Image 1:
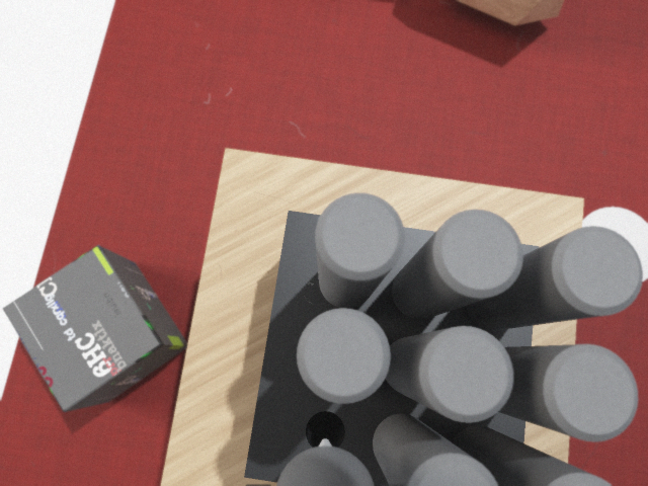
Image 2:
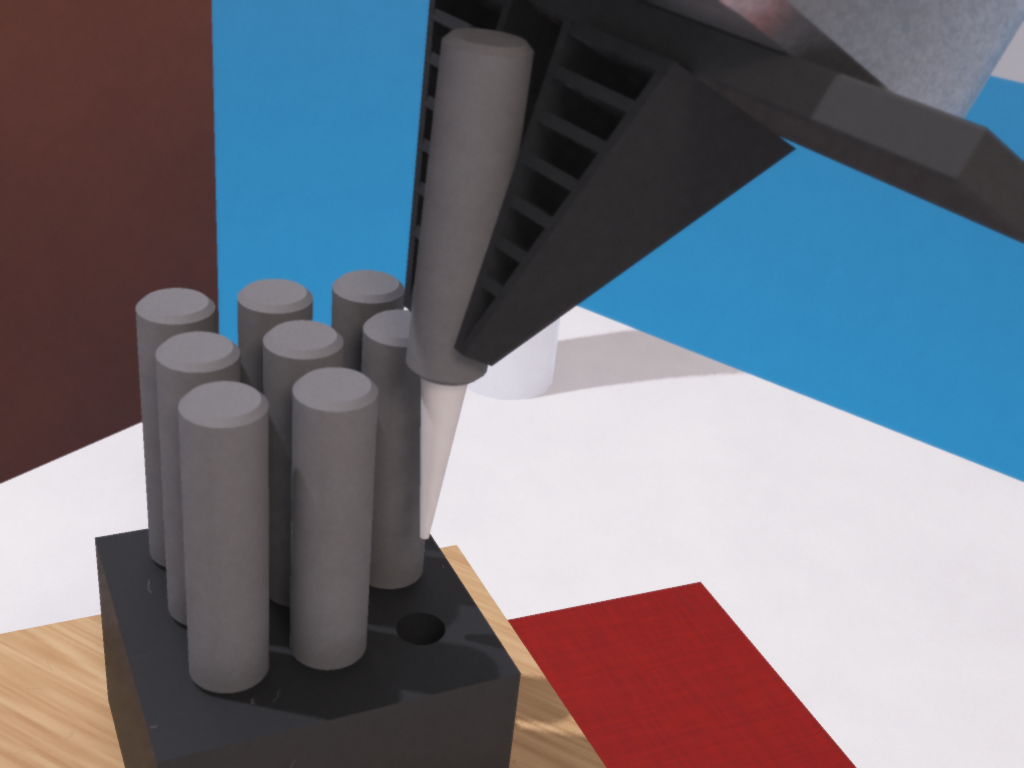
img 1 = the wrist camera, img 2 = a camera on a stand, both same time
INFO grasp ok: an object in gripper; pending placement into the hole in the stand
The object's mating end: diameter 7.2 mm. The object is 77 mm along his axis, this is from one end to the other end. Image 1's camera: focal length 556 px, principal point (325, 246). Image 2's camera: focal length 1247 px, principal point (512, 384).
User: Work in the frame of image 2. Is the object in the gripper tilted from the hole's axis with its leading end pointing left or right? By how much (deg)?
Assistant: left, 2.7°
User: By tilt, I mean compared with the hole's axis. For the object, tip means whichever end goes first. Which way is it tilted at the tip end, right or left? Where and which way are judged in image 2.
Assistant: left
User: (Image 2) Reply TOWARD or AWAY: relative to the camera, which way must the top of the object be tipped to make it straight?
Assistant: TOWARD
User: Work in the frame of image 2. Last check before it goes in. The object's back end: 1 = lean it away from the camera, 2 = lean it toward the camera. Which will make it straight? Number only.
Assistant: 2
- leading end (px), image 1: (325, 443)
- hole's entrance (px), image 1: (325, 431)
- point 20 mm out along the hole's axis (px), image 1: (325, 447)
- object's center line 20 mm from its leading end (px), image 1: (325, 474)
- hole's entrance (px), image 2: (420, 628)
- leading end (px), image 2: (424, 536)
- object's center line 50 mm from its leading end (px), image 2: (463, 236)
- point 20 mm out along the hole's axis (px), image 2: (428, 528)
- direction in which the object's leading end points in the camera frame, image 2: [-0.14, 0.88, 0.45]
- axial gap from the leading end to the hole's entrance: 0.019 m
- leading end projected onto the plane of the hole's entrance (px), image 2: (417, 629)
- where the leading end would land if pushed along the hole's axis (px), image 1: (325, 428)
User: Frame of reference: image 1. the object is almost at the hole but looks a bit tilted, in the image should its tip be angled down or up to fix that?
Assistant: its tip should be angled down.
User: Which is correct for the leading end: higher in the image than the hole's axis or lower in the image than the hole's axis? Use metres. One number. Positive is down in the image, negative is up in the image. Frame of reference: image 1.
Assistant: -0.001
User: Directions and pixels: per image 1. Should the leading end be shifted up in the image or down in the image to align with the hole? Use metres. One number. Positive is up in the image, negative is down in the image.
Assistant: -0.001
